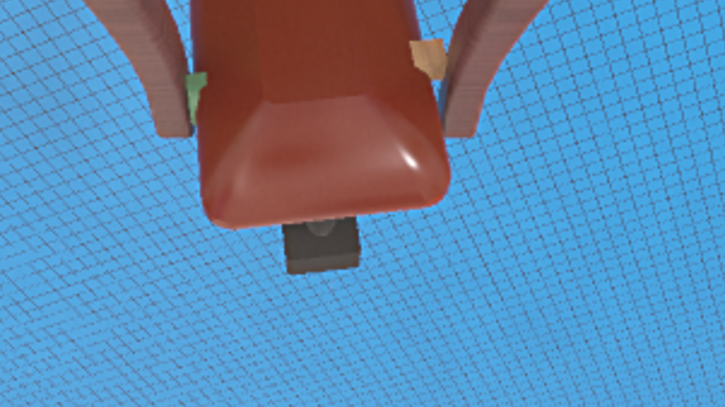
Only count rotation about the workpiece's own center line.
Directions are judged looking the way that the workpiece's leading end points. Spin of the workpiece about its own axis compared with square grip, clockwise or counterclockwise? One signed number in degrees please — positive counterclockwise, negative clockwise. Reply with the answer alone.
+7
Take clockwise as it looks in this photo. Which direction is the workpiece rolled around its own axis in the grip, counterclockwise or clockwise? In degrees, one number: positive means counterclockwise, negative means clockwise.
+7
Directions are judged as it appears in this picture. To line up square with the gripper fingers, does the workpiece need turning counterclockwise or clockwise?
Clockwise
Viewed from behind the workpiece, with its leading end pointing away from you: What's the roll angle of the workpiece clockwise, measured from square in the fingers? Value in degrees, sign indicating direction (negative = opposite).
-7
